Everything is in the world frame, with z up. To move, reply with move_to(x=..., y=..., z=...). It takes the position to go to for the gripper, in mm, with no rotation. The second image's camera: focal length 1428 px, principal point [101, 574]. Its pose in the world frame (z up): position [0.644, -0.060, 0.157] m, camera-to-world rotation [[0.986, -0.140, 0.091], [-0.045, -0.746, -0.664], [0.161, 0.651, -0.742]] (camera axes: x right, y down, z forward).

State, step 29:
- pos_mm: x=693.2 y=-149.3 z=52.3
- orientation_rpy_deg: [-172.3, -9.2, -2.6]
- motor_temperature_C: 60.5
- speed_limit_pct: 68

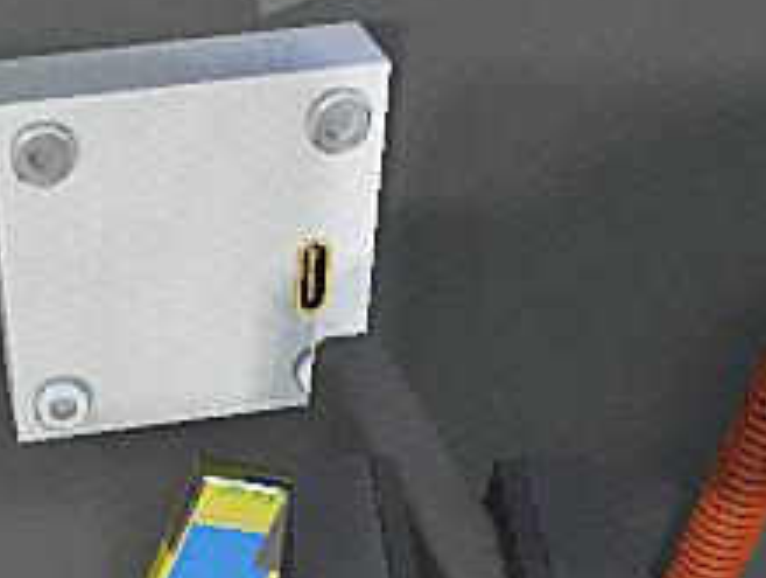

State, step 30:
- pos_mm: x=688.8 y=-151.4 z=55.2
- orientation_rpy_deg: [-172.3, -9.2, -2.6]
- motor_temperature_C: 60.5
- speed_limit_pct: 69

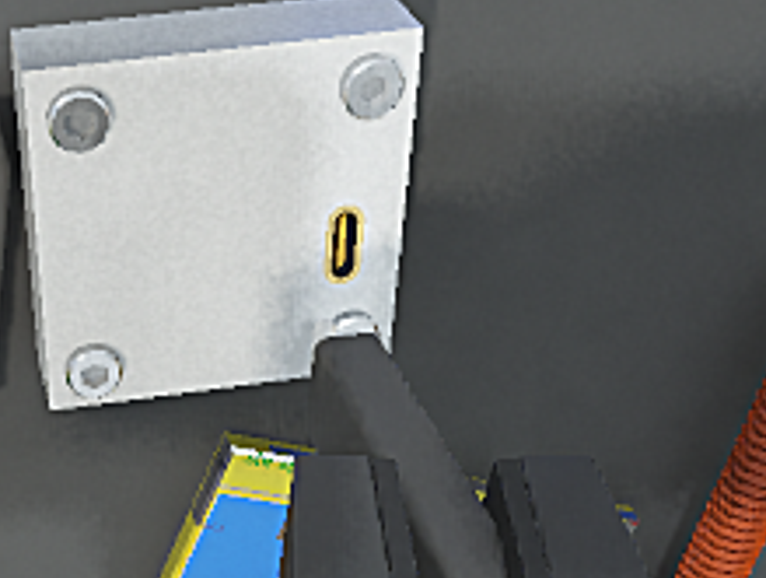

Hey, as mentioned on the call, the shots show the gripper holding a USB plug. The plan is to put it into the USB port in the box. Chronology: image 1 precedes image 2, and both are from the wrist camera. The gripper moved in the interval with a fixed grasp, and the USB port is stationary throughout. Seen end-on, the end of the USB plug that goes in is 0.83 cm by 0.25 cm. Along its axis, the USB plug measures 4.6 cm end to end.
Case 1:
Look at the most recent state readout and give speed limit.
69%
